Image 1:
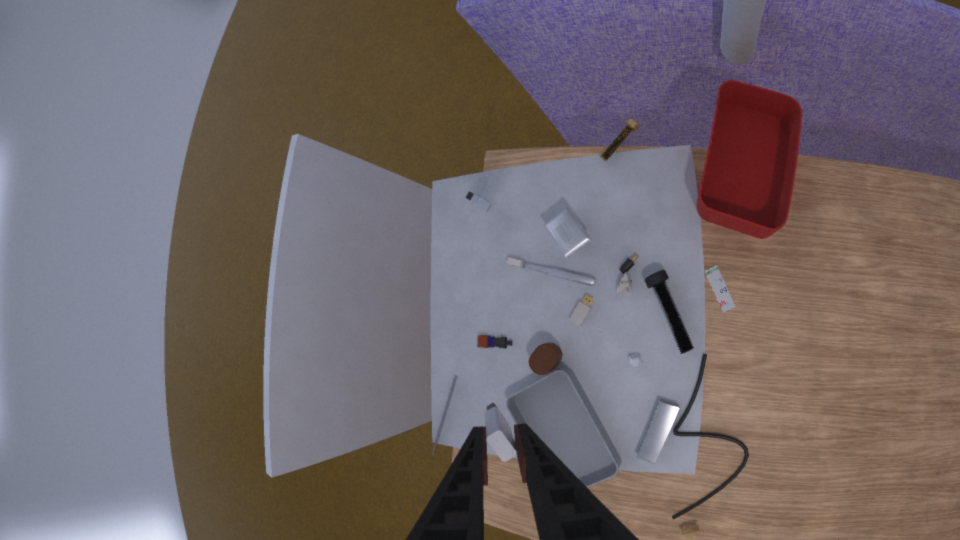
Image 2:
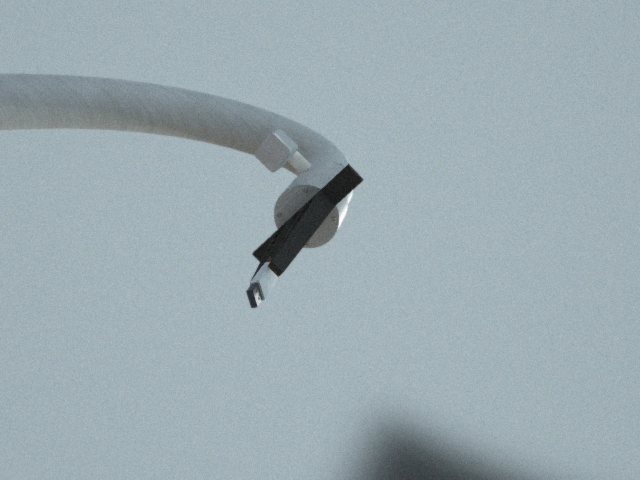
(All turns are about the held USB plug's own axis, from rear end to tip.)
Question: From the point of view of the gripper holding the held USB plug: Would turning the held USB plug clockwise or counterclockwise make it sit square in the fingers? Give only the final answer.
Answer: Clockwise

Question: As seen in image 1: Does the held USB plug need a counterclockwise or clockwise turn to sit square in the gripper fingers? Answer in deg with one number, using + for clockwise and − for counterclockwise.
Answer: 30

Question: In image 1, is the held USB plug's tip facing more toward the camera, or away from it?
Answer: Away
